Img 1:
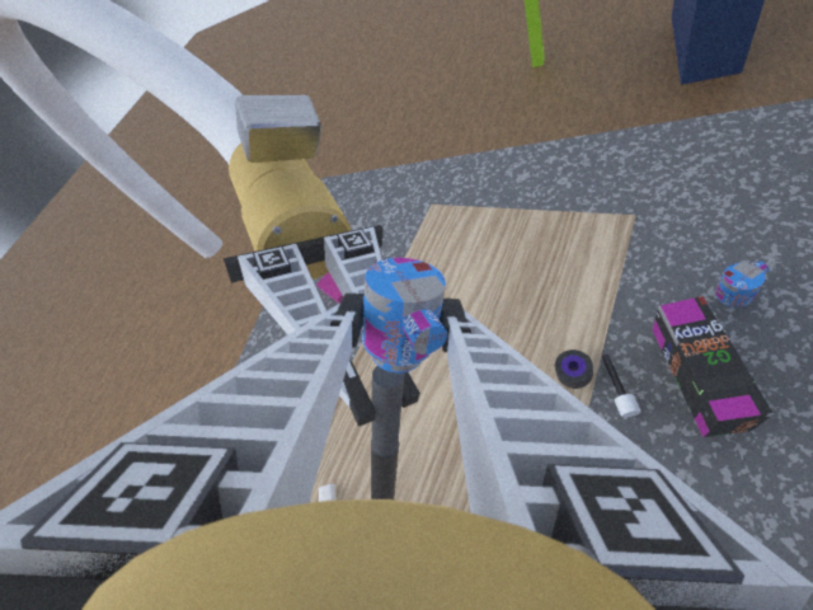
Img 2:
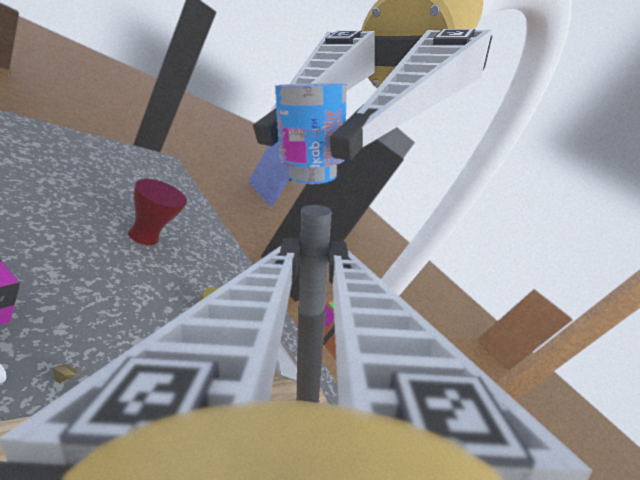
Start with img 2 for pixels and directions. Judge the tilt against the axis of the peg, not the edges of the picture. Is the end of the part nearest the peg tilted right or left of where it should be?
right
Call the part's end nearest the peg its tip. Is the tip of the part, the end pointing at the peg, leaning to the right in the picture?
Yes
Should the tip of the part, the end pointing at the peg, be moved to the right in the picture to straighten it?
No
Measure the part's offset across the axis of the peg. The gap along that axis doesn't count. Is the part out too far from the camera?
Yes
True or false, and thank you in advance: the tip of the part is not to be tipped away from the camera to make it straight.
True
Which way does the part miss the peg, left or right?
left
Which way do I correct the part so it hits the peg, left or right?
right
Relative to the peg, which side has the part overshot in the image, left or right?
Left
